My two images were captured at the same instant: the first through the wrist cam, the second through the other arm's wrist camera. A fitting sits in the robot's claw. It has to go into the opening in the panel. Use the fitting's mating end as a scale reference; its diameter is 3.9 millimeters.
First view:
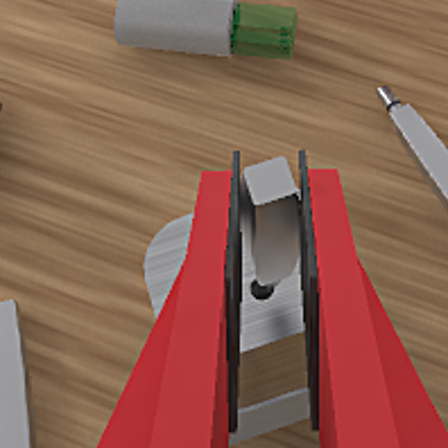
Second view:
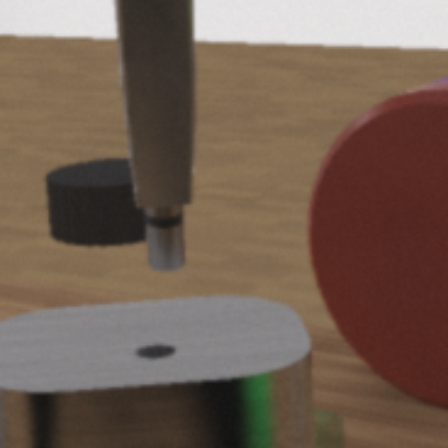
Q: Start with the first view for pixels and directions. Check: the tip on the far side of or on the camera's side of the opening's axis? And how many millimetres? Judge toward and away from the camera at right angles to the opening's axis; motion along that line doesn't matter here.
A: 2 mm to the camera's side
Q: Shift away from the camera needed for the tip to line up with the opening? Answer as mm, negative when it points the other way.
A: 2
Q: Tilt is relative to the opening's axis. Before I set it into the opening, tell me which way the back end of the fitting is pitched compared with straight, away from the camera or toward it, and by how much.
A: Toward the camera by 11°
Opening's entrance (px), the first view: [262, 288]
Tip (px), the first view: [271, 275]
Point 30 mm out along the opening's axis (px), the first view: [247, 219]
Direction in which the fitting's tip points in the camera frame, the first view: [0.00, 0.41, 0.91]
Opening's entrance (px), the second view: [155, 351]
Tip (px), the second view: [166, 263]
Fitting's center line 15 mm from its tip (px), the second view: [159, 127]
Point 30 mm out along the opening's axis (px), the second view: [135, 68]
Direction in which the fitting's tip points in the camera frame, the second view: [0.06, 0.90, 0.43]
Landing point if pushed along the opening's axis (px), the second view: [173, 357]
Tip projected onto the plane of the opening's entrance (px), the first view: [275, 297]
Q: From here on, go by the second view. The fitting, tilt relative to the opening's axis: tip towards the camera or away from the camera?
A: Away
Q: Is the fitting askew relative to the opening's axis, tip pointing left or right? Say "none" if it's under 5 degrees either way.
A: none
